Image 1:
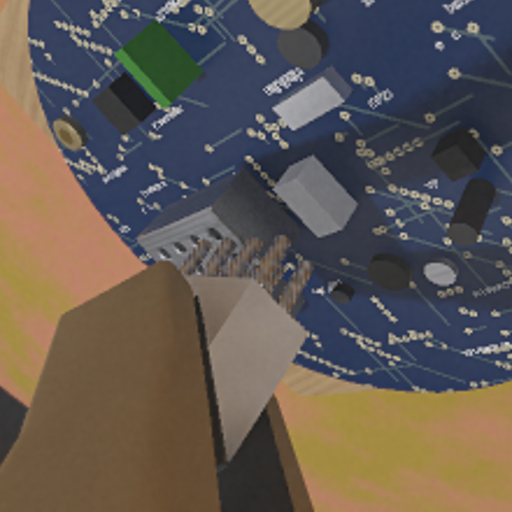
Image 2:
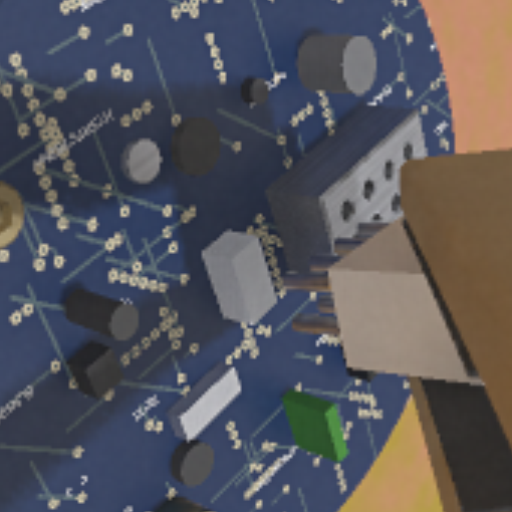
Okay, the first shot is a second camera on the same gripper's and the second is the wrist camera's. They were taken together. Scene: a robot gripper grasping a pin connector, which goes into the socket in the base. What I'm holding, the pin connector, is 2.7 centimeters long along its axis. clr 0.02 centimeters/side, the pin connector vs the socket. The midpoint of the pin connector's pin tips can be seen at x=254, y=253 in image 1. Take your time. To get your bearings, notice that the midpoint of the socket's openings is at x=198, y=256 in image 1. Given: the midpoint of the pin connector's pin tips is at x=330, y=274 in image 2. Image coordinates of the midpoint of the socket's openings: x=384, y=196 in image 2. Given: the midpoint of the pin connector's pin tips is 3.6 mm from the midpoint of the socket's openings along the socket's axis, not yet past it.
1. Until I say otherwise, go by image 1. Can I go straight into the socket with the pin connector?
Not yet. Tilt the pin connector's back end 4.3 deg left and 6.2 deg towards the camera, pivoting on its tip. Twist it 11.3 deg counterclockwise, as seen from its back end. Move the pin connector 6 mm left and 16 mm away from the camera. Then slide it straight in.
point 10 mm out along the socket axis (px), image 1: x=159, y=302
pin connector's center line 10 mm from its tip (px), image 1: x=214, y=315
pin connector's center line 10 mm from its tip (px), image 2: x=404, y=278
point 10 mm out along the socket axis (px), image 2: x=450, y=206
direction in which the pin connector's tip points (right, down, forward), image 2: [-0.68, -0.02, 0.73]
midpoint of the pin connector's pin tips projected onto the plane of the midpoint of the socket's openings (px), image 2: x=306, y=268
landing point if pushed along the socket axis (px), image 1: x=268, y=235
